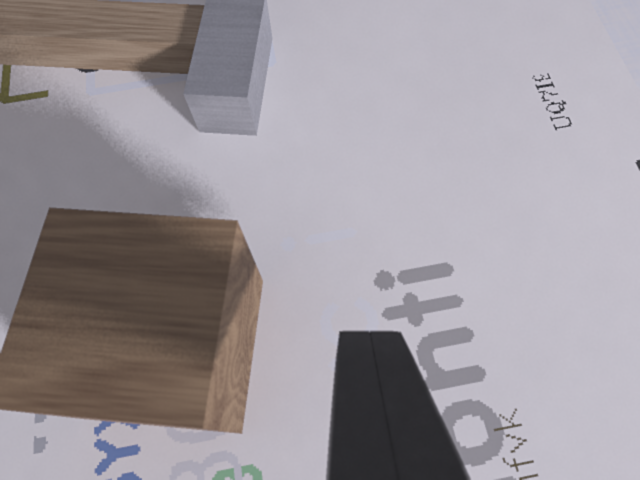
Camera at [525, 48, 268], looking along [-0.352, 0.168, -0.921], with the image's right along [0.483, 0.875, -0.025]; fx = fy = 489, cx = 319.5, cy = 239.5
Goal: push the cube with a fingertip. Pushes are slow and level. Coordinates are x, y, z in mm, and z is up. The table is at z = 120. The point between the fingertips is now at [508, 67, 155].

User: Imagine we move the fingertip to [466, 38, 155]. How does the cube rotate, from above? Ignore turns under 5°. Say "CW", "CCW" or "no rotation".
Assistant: CCW
